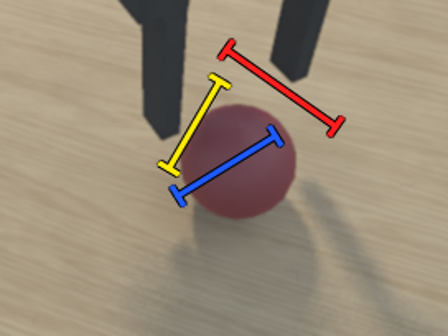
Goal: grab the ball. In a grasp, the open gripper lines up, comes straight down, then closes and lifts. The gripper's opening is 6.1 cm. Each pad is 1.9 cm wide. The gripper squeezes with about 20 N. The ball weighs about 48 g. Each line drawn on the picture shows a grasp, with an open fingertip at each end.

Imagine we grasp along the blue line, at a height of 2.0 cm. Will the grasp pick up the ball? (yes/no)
yes
